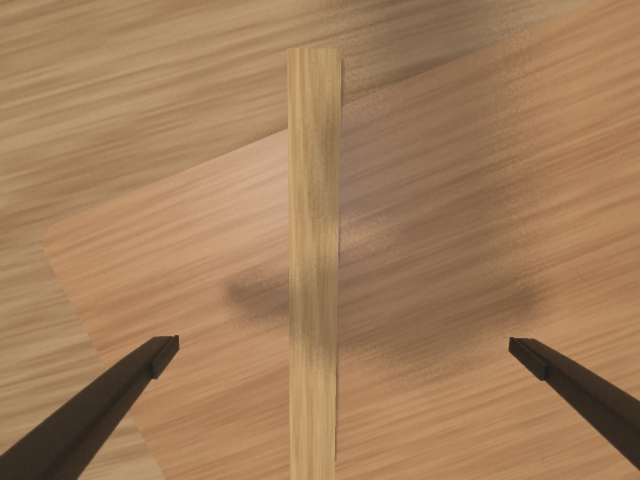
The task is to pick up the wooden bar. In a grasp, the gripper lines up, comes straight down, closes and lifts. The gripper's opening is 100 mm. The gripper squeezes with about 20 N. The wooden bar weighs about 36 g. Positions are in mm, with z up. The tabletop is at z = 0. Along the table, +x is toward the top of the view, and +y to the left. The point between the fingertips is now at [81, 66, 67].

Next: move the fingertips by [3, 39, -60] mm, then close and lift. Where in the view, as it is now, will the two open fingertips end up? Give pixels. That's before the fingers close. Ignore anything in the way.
[136, 278] and [359, 280]

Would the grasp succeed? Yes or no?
Yes
